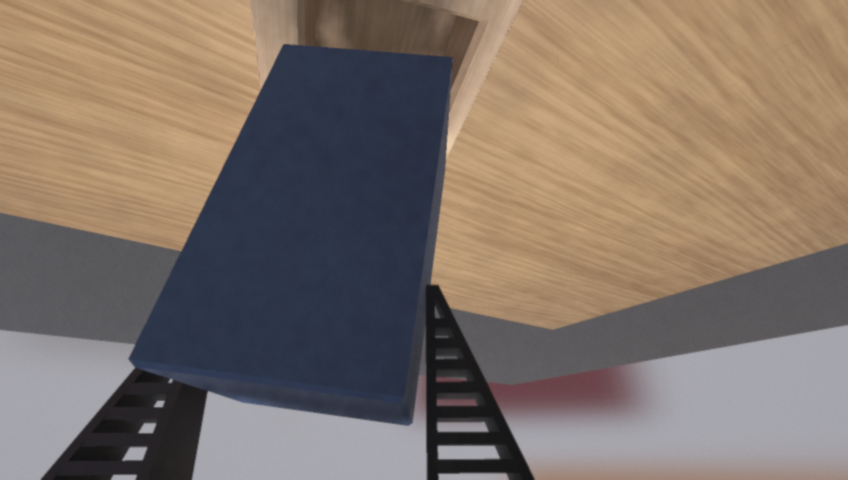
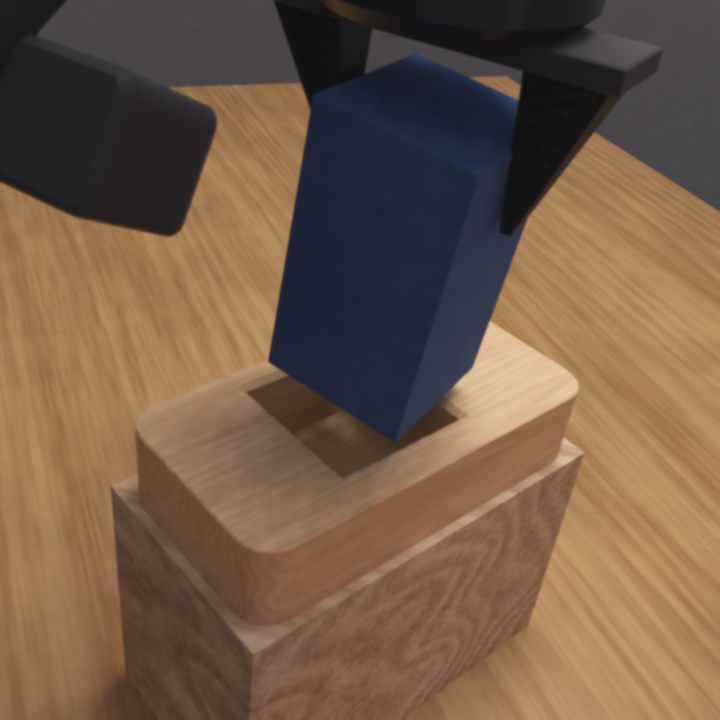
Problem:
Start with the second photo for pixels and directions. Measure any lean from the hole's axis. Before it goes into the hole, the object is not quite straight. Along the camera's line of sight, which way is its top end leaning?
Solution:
Toward the camera
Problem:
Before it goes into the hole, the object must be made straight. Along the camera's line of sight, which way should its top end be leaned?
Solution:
Away from the camera
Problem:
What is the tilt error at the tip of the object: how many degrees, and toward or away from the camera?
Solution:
5° away from the camera
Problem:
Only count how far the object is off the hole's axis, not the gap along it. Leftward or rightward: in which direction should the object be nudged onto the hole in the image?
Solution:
Leftward
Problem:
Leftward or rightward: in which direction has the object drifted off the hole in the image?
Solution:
Rightward
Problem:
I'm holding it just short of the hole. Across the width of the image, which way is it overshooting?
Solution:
To the right.
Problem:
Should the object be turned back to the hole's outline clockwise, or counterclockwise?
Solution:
clockwise
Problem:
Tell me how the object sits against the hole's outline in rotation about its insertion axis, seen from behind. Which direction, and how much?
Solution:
Counterclockwise, 15 degrees
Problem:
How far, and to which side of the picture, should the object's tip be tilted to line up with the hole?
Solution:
6° to the right
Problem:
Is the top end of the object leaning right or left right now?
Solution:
Right
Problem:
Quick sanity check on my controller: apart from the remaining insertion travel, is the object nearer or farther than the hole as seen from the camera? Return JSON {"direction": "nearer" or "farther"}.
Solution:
{"direction": "farther"}
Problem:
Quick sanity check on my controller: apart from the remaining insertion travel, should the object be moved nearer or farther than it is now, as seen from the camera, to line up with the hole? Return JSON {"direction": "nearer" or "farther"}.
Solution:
{"direction": "nearer"}
